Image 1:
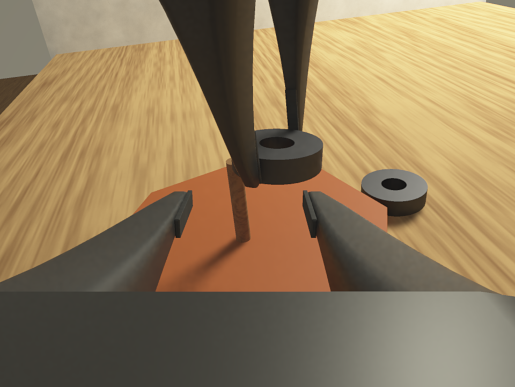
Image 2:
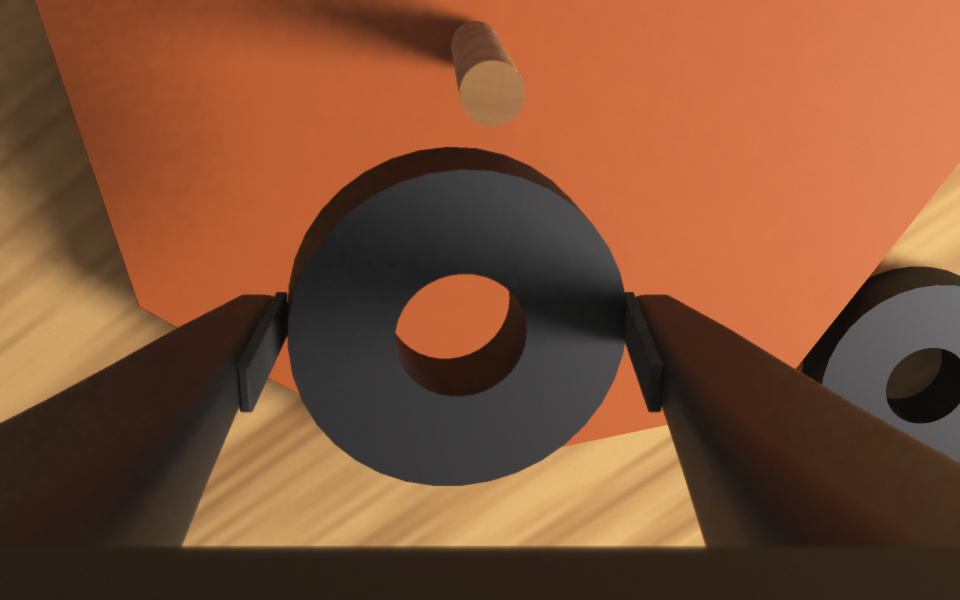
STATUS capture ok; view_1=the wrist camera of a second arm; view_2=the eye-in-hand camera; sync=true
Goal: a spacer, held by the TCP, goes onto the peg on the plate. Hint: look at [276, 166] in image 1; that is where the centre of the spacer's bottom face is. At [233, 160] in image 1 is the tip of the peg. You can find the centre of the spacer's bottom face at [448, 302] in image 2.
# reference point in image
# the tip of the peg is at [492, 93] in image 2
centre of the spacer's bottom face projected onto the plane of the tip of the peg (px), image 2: [448, 291]
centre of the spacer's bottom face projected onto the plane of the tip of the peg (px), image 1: [277, 173]
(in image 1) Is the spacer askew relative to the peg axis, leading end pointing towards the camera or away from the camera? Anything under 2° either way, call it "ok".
towards
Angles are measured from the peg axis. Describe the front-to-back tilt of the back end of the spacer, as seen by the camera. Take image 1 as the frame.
Leaning away from the camera
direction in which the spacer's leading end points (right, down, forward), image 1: [0.01, 0.90, 0.44]
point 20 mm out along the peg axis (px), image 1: [229, 126]
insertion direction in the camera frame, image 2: [-0.05, -0.34, 0.94]
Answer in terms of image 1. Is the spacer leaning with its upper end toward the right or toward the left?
Its upper end is leaning toward the right.
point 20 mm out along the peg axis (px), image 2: [501, 121]
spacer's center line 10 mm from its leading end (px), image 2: [458, 329]
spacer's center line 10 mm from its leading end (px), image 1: [276, 147]
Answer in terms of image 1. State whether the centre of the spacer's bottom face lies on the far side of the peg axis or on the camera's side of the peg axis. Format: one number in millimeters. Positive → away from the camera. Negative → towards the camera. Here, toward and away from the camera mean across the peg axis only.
-19.3
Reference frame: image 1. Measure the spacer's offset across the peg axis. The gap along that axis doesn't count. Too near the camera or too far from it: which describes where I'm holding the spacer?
Too near the camera.
